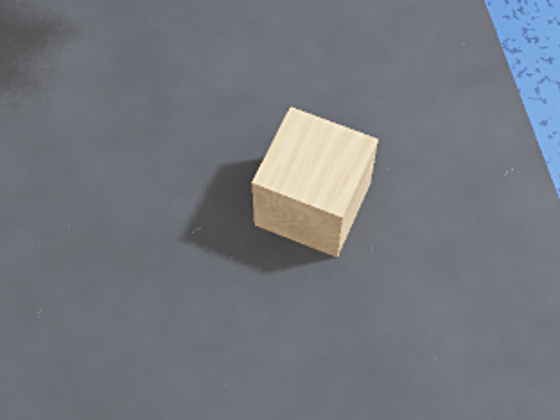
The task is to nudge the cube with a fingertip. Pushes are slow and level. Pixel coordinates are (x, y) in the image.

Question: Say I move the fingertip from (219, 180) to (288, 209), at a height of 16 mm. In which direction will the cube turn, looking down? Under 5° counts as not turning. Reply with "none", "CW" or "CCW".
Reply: CCW
